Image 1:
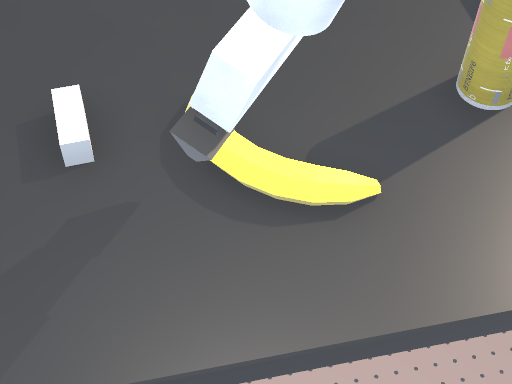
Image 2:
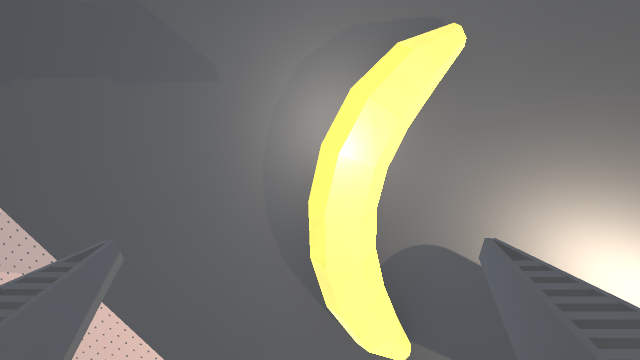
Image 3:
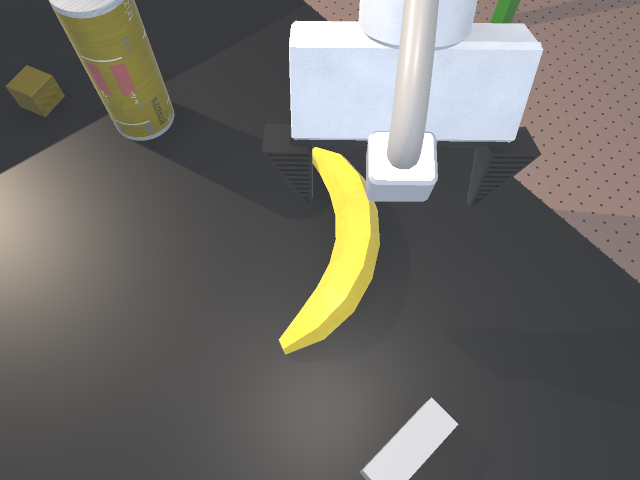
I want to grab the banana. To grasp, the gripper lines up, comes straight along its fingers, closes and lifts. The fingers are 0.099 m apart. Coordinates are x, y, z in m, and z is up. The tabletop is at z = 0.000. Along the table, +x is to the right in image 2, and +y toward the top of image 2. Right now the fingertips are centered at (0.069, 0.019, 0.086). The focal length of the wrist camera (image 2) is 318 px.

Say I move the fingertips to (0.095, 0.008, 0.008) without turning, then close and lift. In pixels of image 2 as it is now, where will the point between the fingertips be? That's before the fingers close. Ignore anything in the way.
(362, 205)

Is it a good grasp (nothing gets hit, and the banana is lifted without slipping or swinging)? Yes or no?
Yes

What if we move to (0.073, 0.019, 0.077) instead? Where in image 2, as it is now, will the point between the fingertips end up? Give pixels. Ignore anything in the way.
(310, 235)

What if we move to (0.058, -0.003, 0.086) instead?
(260, 317)
